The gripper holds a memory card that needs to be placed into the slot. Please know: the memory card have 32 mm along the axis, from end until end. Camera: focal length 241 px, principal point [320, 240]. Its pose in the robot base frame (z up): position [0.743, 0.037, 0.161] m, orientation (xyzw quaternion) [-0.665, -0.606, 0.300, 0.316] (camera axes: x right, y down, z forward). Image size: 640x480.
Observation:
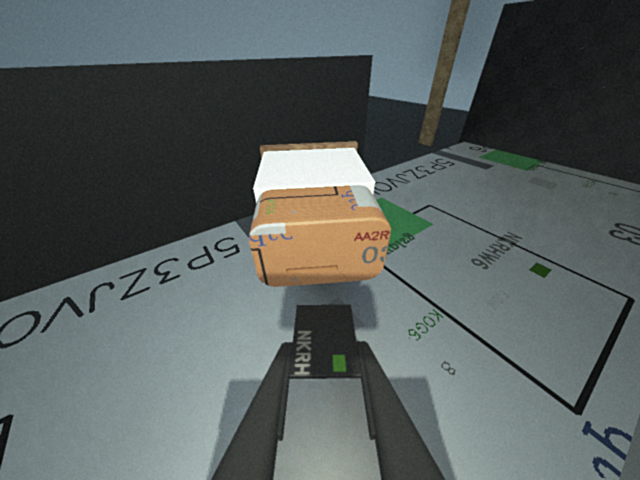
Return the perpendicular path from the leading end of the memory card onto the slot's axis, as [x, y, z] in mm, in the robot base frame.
[0.0, -4.0, 4.3]
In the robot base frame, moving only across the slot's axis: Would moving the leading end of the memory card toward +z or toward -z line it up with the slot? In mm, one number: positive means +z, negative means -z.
4
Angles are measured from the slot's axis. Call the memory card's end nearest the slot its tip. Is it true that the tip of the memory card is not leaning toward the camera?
Yes
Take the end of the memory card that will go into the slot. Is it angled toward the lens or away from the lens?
Away from the lens
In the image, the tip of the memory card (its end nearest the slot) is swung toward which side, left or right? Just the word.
right
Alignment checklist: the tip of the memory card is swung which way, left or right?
right
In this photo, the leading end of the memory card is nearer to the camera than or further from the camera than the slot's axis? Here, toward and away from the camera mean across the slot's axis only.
further
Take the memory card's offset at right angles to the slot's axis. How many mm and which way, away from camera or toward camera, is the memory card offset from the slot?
4 mm away from the camera.
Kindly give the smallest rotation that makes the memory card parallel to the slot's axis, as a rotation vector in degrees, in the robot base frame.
[0, 9, 5]
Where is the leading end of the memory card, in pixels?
[323, 306]
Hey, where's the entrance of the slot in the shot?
[311, 269]
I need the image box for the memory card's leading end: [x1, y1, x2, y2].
[296, 303, 350, 308]
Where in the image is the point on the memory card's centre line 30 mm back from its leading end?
[325, 371]
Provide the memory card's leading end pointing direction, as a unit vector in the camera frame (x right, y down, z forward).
[0.00, -0.50, 0.87]
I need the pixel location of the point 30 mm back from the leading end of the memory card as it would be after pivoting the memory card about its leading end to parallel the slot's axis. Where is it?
[332, 377]
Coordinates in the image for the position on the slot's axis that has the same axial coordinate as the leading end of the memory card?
[314, 300]
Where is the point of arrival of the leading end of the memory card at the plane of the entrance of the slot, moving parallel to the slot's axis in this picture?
[320, 274]
